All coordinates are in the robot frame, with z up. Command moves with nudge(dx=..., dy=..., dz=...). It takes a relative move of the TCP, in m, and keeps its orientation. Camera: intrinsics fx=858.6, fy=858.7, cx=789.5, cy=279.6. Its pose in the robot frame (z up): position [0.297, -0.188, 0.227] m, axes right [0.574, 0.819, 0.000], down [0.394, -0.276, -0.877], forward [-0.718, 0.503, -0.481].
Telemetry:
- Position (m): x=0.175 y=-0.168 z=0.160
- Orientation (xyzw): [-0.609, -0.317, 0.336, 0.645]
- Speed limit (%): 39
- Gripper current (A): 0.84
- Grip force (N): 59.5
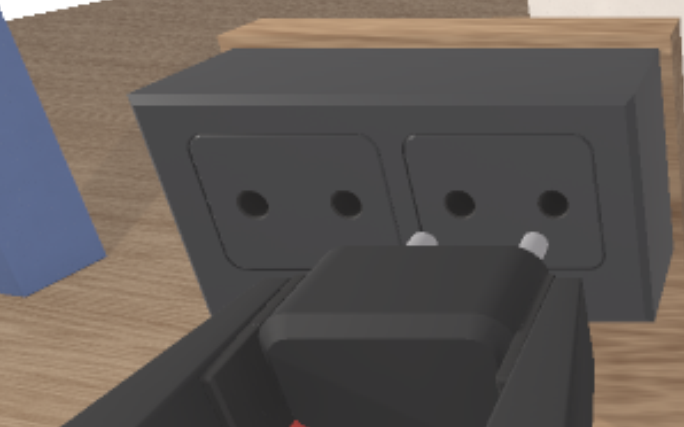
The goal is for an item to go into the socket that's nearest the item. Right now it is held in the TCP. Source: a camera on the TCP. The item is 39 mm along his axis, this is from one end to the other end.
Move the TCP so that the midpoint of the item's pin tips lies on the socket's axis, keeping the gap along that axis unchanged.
nudge(dx=-0.002, dy=-0.003, dz=-0.005)

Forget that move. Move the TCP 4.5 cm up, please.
nudge(dx=0.000, dy=0.000, dz=0.045)
